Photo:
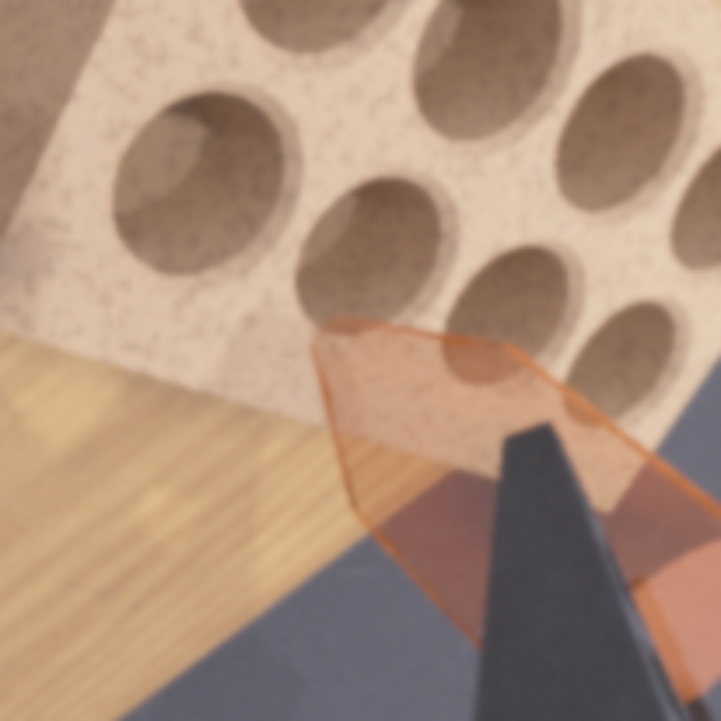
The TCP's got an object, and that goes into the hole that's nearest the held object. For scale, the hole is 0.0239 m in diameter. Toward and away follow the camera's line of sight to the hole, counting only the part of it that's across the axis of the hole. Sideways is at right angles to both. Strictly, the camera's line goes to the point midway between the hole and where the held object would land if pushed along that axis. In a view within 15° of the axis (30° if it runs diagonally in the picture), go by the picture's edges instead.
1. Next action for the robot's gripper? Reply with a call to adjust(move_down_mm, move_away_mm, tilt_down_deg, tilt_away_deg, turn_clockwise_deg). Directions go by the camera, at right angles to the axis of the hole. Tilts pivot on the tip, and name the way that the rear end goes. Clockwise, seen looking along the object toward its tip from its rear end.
adjust(-3.8, -8.7, -1, -3, 0)
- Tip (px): [332, 338]
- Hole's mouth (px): [206, 192]
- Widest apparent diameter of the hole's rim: 198 px
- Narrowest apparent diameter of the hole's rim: 159 px
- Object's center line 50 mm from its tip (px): [657, 637]
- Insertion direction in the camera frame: [-0.43, -0.50, 0.75]
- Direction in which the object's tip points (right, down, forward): [-0.45, -0.54, 0.71]
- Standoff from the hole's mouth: 24.3 mm
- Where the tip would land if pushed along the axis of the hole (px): [230, 251]
